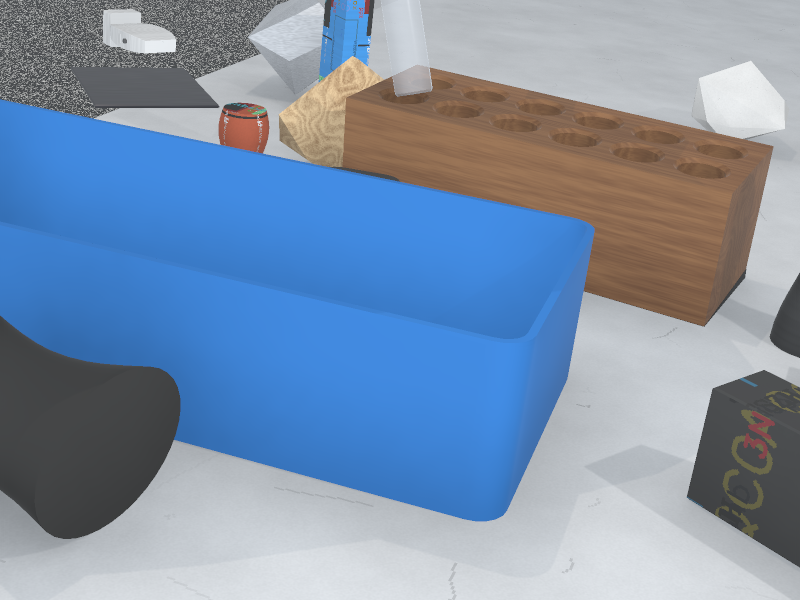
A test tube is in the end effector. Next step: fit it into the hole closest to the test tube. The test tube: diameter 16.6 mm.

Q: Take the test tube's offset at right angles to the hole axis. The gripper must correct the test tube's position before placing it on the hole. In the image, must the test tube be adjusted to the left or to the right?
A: To the left
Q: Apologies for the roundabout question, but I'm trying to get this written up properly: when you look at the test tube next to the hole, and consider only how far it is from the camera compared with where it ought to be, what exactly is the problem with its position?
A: It's too close to the camera
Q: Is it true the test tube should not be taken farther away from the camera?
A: No
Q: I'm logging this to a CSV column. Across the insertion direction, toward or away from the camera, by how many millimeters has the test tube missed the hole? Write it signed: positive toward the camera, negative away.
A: 5
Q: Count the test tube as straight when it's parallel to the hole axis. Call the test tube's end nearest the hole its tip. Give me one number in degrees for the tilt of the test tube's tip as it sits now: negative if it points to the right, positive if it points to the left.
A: -13°
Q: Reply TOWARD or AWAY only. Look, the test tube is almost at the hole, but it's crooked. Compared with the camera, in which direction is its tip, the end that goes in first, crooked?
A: TOWARD
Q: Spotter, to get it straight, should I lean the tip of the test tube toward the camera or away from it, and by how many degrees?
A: Away from the camera, 17°
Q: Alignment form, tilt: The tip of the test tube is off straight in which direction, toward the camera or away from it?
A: The tip is off straight by 17° toward the camera.
